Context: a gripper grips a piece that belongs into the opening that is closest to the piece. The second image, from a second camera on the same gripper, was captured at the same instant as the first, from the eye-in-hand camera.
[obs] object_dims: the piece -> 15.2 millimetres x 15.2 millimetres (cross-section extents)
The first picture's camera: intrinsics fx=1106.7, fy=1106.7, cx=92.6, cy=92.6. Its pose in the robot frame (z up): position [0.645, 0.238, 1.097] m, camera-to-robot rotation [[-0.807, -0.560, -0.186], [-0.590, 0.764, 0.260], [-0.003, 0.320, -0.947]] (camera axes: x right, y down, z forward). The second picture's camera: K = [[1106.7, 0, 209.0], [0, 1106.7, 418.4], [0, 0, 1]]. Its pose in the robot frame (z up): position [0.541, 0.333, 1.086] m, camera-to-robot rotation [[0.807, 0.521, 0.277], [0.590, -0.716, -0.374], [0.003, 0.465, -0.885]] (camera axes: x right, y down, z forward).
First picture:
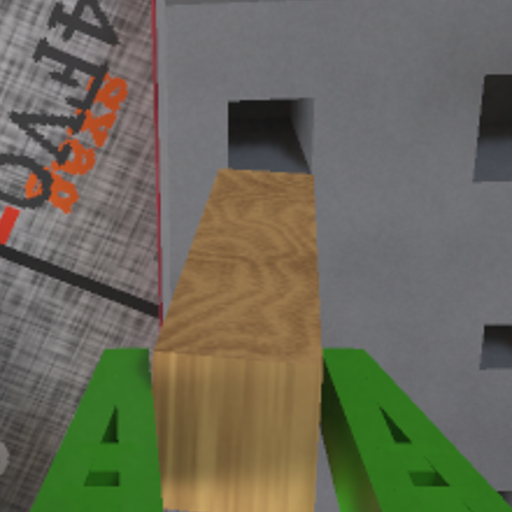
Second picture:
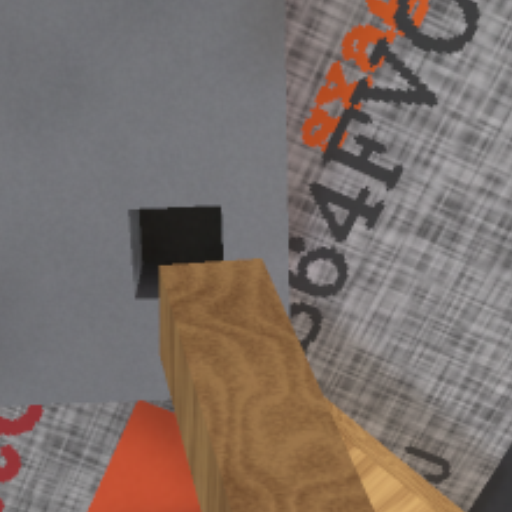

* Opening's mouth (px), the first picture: (270, 138)
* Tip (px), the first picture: (263, 216)
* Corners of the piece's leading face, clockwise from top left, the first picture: (219, 168), (313, 174), (308, 265), (215, 258)
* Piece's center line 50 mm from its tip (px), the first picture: (249, 320)
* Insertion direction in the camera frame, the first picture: [0.00, -0.41, 0.91]
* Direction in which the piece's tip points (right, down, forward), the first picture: [0.18, -0.14, 0.97]
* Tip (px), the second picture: (209, 306)
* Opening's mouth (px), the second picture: (177, 253)
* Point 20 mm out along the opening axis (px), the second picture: (173, 284)
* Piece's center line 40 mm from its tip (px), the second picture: (270, 482)
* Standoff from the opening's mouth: 30.3 mm
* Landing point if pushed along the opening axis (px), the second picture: (209, 256)
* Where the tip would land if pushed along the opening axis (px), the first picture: (240, 135)
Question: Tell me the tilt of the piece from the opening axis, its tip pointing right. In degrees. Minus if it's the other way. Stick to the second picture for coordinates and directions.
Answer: -11
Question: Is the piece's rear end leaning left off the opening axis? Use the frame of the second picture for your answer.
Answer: No
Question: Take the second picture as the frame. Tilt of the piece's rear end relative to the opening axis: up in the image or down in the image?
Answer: Down
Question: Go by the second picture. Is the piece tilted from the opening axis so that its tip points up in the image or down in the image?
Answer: Up
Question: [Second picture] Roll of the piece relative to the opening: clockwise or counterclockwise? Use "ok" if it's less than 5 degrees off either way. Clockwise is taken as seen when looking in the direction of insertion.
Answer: ok
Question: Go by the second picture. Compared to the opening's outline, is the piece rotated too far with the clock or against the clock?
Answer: with
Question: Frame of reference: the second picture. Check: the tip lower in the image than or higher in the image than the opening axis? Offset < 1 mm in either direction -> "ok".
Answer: ok
